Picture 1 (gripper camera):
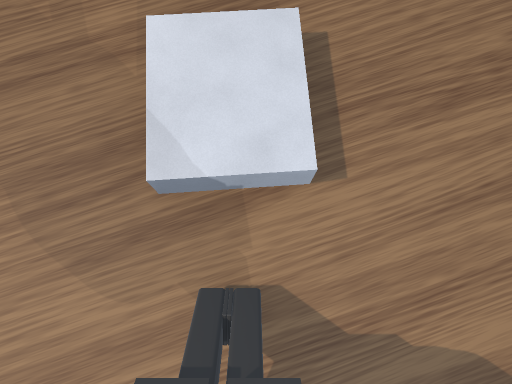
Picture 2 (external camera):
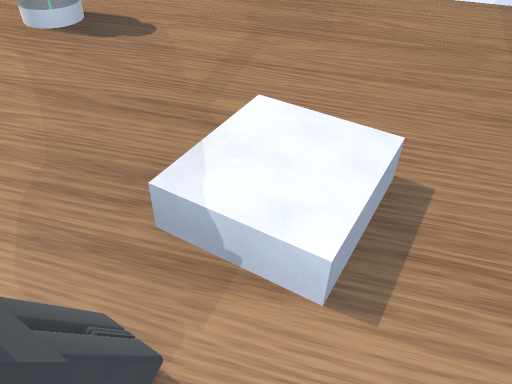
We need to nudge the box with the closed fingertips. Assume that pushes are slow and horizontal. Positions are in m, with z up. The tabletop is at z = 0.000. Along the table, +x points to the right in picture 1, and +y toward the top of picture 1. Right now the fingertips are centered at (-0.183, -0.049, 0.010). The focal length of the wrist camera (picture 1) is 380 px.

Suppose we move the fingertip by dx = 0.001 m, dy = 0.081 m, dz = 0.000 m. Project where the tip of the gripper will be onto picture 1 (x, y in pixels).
(234, 136)

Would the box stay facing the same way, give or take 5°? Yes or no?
Yes

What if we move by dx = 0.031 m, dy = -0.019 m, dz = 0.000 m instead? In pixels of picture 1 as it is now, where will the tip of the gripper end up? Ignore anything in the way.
(298, 346)
